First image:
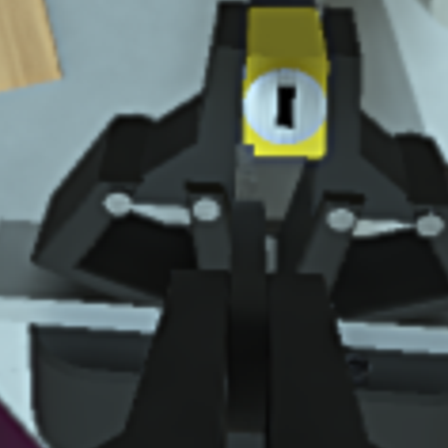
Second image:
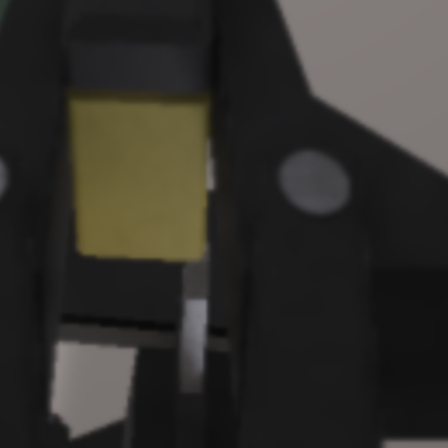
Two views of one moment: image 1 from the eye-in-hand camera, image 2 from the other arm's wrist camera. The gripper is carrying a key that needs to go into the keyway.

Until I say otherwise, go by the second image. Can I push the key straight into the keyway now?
Not yet. Swing the key's tail end 2 degrees away from the viewer, pivoting on its leading end. Shift the key 0.60 cm to the left and 0.12 cm toward the viewer. Then push it straight in.
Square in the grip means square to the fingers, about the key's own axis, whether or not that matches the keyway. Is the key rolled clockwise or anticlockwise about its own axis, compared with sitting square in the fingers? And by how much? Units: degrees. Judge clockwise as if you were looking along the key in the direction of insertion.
0 degrees
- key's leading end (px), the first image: [245, 150]
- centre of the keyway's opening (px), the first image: [285, 107]
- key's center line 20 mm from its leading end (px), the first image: [246, 239]
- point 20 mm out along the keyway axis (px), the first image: [289, 172]
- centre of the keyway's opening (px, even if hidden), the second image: [144, 170]
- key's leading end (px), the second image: [197, 251]
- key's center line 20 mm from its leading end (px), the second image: [191, 351]
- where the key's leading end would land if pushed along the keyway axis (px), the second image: [200, 161]
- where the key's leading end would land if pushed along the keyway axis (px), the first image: [247, 98]
